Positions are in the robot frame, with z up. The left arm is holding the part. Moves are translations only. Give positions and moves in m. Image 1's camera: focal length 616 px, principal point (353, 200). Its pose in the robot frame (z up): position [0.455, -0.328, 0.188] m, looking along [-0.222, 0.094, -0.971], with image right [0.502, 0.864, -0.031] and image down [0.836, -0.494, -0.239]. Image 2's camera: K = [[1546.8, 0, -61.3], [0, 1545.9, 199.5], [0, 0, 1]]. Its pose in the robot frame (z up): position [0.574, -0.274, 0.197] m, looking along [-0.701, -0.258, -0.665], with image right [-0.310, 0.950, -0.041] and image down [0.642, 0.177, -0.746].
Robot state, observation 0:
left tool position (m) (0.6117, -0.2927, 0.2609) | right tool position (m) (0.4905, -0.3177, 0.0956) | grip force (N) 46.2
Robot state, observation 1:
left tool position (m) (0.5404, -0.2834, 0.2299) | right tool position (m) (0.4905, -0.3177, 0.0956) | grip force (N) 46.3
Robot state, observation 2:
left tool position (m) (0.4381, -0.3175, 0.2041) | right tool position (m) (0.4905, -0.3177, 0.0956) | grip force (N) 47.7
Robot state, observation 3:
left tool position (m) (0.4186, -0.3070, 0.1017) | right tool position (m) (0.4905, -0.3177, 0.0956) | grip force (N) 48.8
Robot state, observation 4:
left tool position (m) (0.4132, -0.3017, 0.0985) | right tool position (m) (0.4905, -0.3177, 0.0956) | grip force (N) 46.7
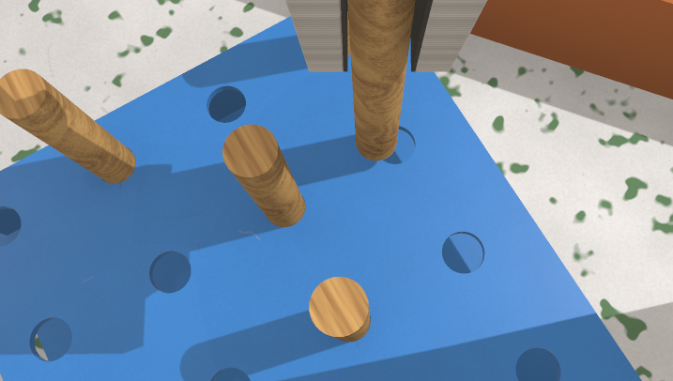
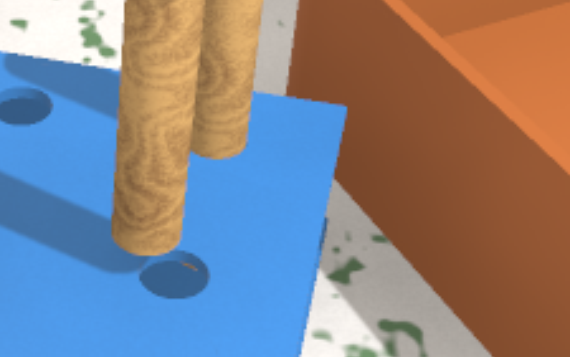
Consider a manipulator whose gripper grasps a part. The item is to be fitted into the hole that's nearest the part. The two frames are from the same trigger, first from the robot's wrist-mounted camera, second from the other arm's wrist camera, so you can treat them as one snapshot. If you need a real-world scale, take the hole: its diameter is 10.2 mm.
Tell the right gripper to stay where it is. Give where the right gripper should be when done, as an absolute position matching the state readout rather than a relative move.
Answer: (0.4905, -0.3177, 0.0956)
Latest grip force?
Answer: 46.7 N
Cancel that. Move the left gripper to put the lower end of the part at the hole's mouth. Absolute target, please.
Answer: (0.4147, -0.2971, 0.0928)
